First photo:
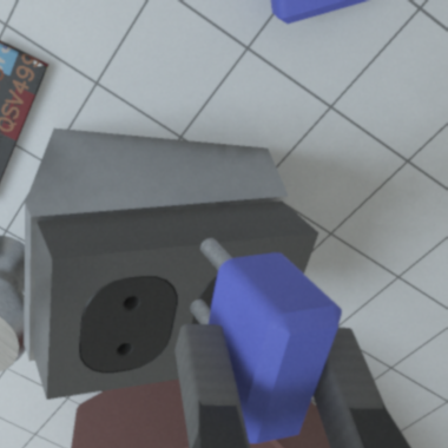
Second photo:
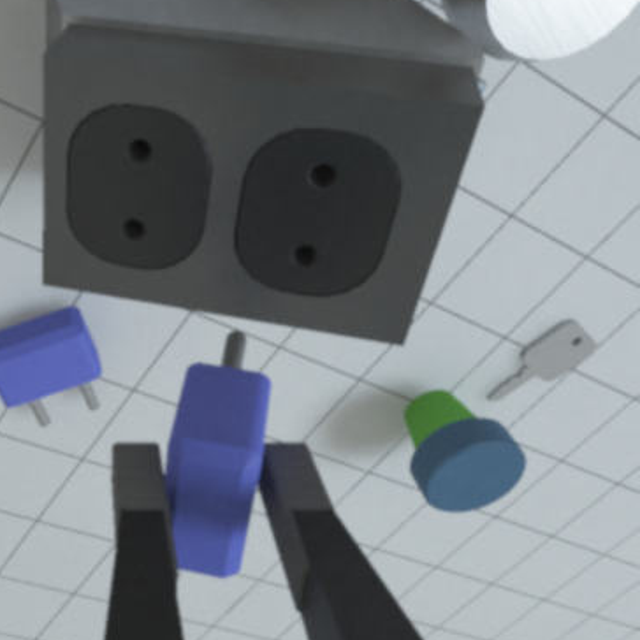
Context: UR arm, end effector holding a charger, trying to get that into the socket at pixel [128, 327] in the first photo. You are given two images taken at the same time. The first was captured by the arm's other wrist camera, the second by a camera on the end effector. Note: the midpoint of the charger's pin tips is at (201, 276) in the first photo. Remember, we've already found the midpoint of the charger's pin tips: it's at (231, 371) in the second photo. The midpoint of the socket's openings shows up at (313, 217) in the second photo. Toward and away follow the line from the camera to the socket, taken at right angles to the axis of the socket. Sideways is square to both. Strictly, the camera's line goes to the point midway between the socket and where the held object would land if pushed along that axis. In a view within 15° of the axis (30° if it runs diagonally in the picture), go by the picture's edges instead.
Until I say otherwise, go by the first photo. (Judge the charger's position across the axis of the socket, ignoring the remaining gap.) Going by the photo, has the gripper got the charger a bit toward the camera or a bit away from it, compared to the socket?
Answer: A bit toward the camera, 20 mm.

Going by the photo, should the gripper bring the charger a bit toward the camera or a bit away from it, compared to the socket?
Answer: A bit away from the camera, 20 mm.

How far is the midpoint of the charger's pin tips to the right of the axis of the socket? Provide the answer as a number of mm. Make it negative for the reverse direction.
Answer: 25

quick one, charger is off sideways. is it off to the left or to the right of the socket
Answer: to the right

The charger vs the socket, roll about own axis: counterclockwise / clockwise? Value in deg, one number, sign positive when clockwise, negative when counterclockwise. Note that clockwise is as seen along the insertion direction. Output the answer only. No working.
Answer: -1

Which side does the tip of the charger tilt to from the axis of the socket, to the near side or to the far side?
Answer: far side
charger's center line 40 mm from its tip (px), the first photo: (287, 380)
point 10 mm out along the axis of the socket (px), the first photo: (139, 348)
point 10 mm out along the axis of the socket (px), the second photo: (311, 241)
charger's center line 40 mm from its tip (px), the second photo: (205, 512)
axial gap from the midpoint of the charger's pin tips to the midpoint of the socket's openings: 17 mm
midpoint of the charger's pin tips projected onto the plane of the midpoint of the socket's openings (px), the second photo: (240, 325)
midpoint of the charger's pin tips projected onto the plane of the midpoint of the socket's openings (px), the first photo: (175, 241)
